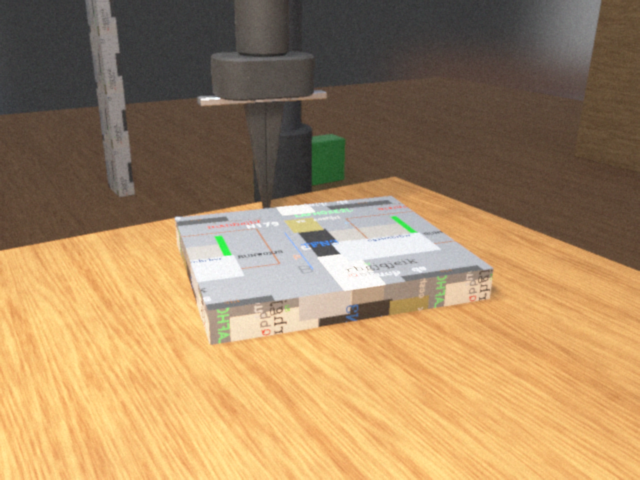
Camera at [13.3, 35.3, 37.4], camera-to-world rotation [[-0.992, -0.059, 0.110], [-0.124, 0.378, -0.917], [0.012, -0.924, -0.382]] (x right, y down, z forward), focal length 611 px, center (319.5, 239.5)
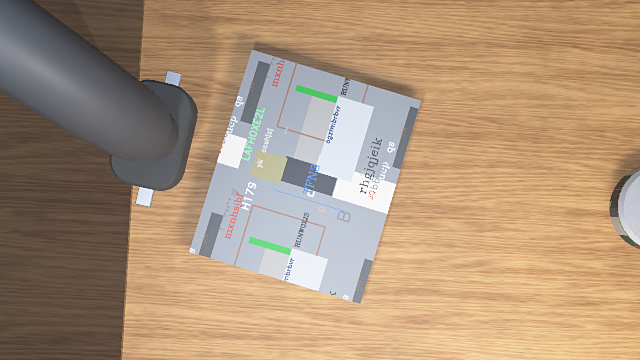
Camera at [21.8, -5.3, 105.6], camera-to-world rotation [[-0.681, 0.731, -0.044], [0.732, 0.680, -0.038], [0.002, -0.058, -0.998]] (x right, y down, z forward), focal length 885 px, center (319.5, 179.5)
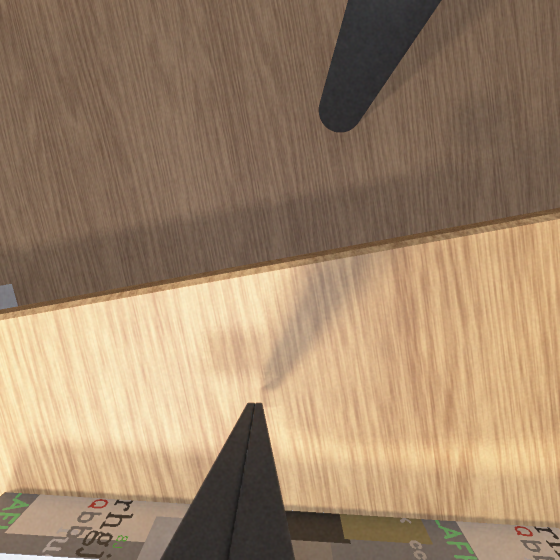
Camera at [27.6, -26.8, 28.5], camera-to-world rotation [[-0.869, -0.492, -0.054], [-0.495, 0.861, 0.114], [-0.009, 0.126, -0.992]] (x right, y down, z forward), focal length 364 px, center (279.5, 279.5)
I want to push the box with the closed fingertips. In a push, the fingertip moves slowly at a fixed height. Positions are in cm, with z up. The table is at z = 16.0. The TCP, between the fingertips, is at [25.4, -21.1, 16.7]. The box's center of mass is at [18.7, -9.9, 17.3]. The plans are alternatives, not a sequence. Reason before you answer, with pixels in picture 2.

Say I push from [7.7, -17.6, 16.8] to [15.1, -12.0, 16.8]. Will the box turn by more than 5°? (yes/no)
Center of mass: [305, 176]
Path: [324, 45] to [314, 137]
Looking along the push, its line passes 0.4 cm left of the center of mass.
That leaves almost no lever to turn it.
Answer: no

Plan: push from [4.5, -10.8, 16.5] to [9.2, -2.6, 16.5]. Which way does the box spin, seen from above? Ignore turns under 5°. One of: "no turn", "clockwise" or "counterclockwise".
Center of mass: [305, 176]
Path: [394, 69] to [422, 157]
Looking along the push, its line passes 11.8 cm left of the center of mass.
Pushing on the left turns it clockwise.
Answer: clockwise

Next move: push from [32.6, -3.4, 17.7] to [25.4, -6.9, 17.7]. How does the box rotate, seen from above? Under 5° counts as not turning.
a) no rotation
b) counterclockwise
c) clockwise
Center of mass: [305, 176]
Path: [257, 325] to [281, 246]
Looking along the push, its line passes 0.3 cm left of the center of mass.
That leaves almost no lever to turn it.
Answer: a

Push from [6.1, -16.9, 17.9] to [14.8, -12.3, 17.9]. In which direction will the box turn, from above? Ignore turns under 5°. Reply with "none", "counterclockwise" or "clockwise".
Center of mass: [305, 176]
Path: [340, 36] to [315, 131]
Looking along the push, its line passes 0.2 cm right of the center of mass.
That leaves almost no lever to turn it.
Answer: none

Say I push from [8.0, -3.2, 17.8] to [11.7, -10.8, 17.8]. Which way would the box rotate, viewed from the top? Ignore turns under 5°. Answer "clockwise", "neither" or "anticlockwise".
Center of mass: [305, 176]
Path: [428, 143] to [346, 119]
Looking along the push, its line passes 6.6 cm right of the center of mass.
Pushing on the right turns it counterclockwise.
Answer: anticlockwise
